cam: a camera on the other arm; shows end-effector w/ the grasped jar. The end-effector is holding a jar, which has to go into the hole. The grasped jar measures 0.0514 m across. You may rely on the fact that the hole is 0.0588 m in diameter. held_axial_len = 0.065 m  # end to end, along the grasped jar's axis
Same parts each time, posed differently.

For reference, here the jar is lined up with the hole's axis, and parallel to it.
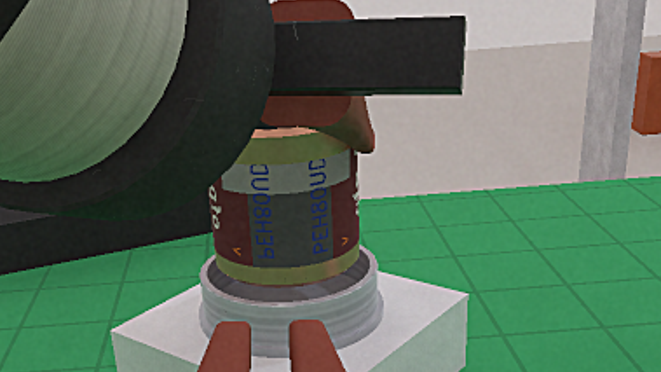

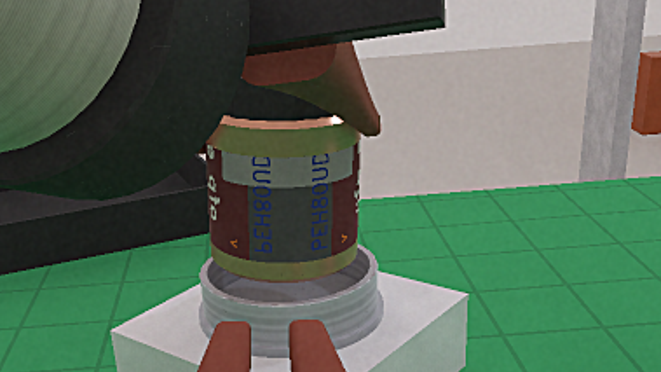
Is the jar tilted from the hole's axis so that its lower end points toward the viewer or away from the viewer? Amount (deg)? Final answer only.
0°
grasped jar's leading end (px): (283, 255)
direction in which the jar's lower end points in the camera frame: [0.02, 0.90, 0.44]
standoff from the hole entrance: 5.7 mm

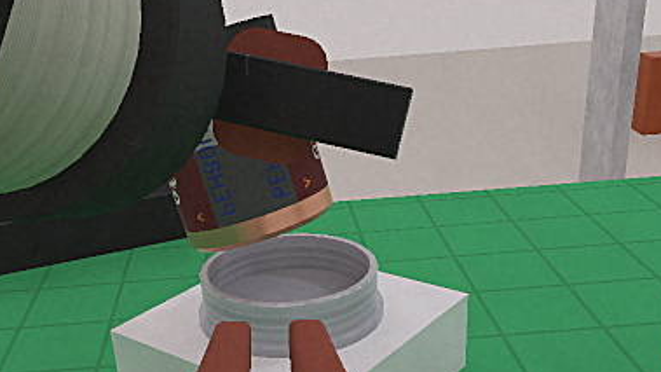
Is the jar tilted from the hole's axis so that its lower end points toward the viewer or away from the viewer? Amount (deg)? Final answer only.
11° toward
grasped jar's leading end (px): (263, 227)
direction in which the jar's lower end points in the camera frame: [0.31, 0.92, 0.25]
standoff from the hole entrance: 17.0 mm

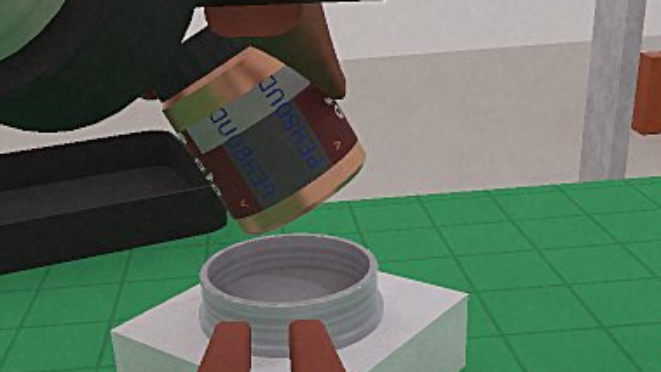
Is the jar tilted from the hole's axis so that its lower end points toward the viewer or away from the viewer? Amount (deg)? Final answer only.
6° toward
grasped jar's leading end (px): (305, 196)
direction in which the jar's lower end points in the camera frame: [0.53, 0.80, 0.28]
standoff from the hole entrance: 24.2 mm

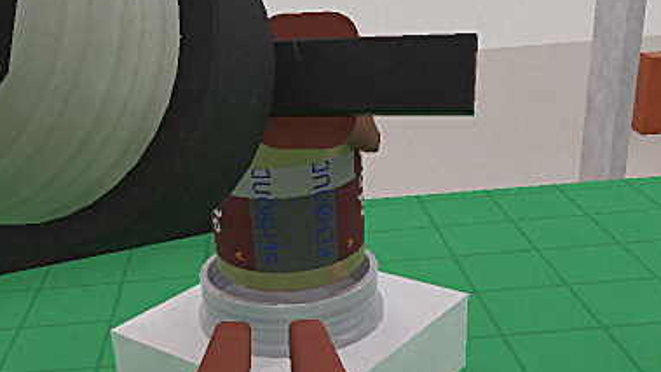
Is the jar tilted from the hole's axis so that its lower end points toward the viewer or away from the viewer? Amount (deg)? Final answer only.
2° away
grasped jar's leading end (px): (291, 260)
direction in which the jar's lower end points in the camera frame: [0.09, 0.88, 0.47]
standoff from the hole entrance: 5.1 mm

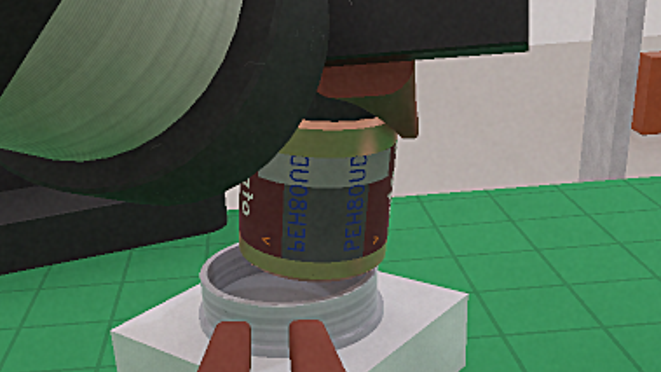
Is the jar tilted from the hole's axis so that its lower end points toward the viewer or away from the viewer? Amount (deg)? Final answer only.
2° away
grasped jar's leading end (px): (311, 251)
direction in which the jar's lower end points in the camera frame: [-0.03, 0.88, 0.47]
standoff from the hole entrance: 6.3 mm

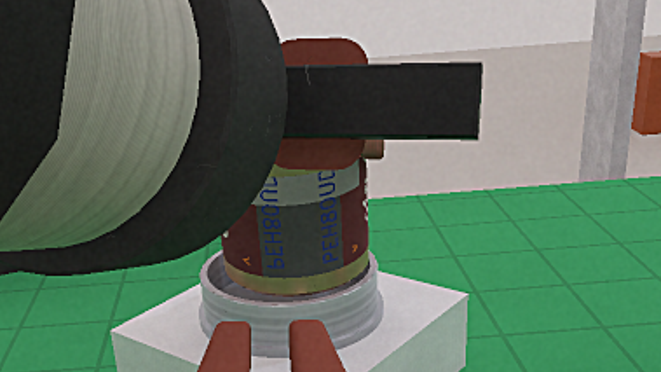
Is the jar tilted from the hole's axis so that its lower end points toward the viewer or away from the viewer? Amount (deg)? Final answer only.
3° away
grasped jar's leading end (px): (296, 264)
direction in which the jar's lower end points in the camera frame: [0.09, 0.87, 0.48]
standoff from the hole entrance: 1.4 mm

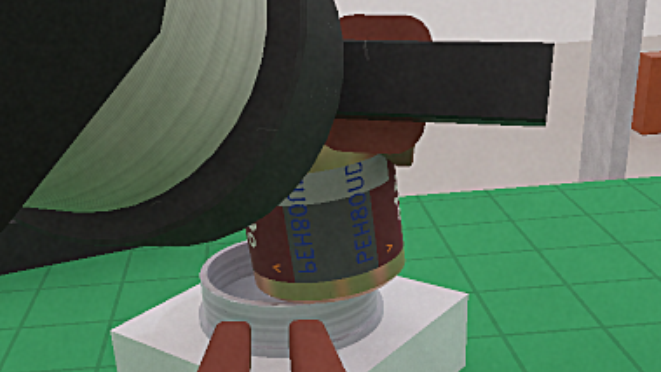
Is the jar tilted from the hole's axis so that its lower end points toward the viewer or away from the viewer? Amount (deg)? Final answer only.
2° toward
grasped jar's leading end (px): (330, 273)
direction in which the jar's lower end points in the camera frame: [0.16, 0.91, 0.39]
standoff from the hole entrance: 2.6 mm
